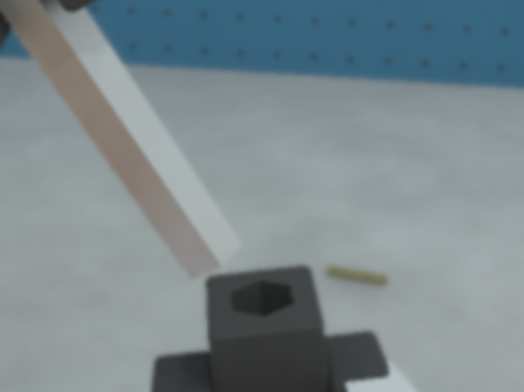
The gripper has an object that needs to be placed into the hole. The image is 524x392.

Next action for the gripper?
Tilt the object's rear end 25° to the right, pivoting on its tip. Turn it 18° clockwise, as seen from its rear end. Shift the object 0.0050 m to the right and 0.0010 m further from the camera. Then slide it straight in.
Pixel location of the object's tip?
(211, 255)
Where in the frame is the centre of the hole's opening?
(261, 297)
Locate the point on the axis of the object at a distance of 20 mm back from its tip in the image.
(108, 106)
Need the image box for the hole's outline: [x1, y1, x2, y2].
[230, 280, 293, 315]
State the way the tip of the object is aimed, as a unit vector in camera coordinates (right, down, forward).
[0.48, 0.78, 0.41]
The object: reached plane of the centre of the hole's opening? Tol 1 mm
No
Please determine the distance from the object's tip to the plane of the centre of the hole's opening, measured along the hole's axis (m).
0.0066
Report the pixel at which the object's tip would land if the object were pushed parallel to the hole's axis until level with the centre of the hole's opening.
(217, 307)
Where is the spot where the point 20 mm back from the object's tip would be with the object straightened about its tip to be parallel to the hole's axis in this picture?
(190, 80)
